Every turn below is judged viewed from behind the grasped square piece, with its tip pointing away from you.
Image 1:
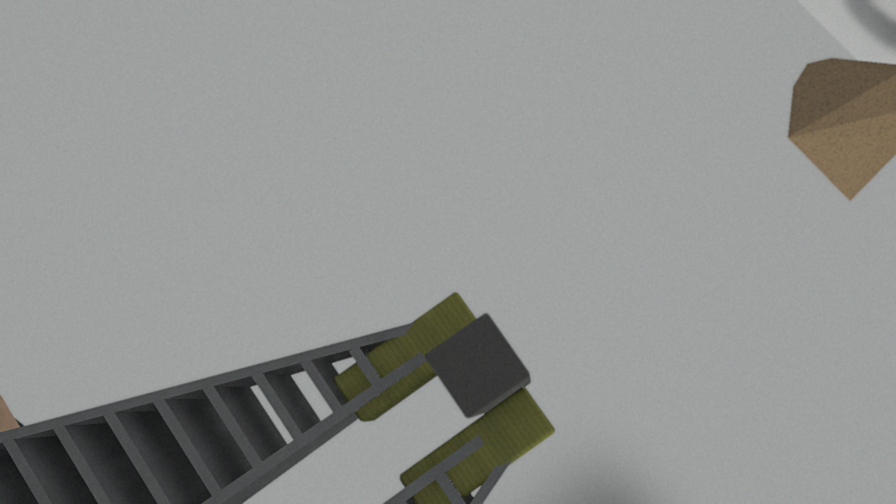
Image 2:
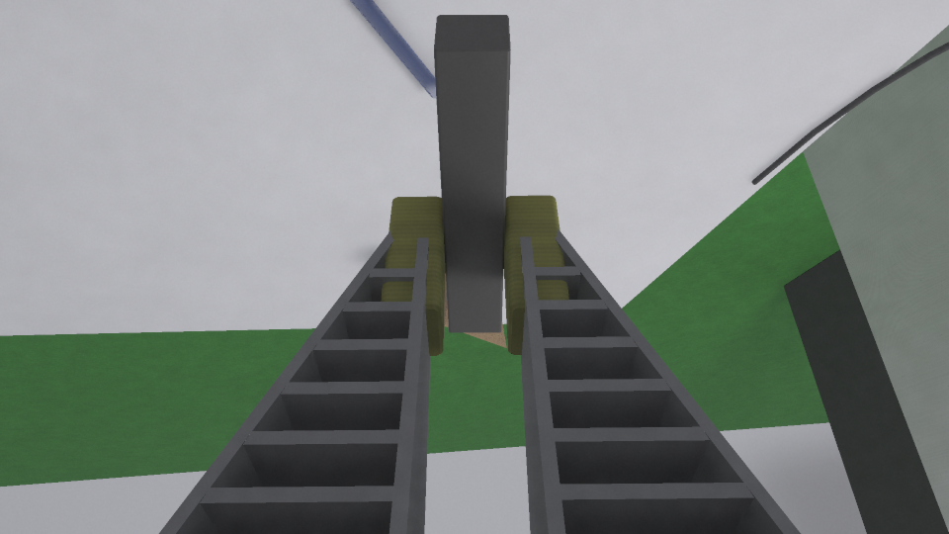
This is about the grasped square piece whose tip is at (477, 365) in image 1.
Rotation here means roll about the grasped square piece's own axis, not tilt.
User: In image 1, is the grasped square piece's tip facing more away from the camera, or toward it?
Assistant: Toward
